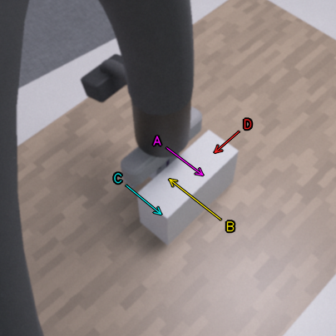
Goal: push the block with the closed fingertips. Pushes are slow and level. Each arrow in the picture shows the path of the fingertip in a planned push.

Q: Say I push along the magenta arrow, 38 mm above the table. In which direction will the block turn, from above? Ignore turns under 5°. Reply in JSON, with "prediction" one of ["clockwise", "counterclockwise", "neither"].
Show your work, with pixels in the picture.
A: The push goes from [166, 147] to [202, 175].
In the picture, it goes mostly right.
The center of mass is at [188, 187].
The push's line passes above the center of mass.
Pushing right, above the center of mass, turns it clockwise.
Answer: {"prediction": "clockwise"}
